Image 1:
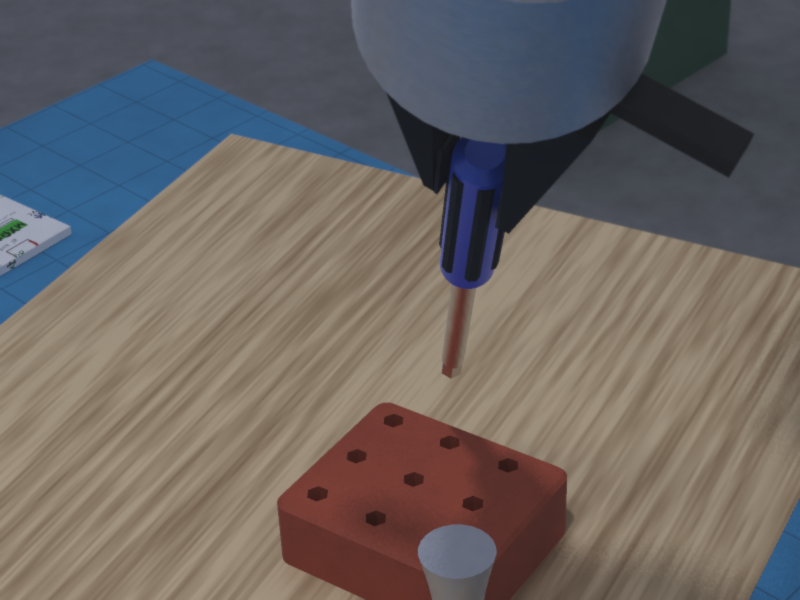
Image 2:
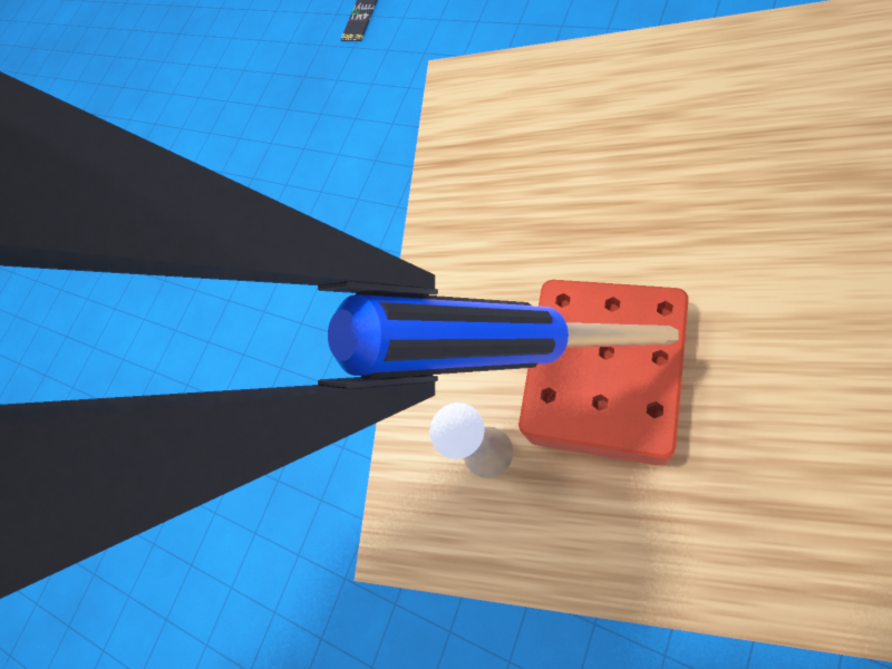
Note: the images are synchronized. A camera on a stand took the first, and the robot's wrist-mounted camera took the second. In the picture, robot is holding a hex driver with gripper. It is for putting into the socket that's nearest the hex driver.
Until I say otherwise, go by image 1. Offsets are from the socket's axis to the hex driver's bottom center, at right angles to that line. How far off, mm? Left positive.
-1 mm

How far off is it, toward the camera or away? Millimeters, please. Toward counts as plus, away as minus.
-2 mm

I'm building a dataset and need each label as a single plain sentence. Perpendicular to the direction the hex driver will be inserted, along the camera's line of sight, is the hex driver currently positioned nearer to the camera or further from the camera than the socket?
It is positioned further from the camera.

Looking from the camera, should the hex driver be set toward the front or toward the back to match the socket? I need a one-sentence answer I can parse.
It should be set toward the front.

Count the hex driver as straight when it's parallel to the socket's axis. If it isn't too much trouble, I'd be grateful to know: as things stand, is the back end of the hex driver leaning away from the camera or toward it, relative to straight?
Toward

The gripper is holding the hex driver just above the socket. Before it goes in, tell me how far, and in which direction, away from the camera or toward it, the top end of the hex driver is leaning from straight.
32 degrees, toward the camera

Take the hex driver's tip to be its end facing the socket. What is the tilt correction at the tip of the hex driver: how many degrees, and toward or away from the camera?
32° toward the camera

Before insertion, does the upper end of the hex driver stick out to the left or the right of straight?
right

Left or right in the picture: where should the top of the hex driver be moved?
Left
